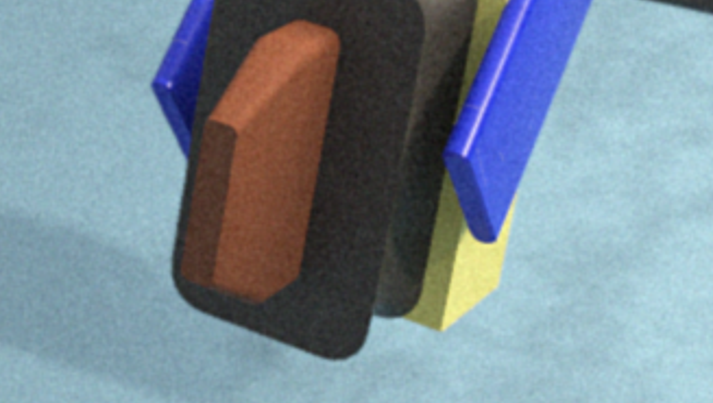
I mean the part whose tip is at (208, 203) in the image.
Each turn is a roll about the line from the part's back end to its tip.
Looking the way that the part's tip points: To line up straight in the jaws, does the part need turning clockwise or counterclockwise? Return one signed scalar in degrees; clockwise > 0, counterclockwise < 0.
5
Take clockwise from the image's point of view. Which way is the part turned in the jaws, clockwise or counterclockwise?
Clockwise
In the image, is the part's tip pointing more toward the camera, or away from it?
Toward
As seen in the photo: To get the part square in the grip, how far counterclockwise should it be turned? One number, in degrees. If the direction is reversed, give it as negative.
5
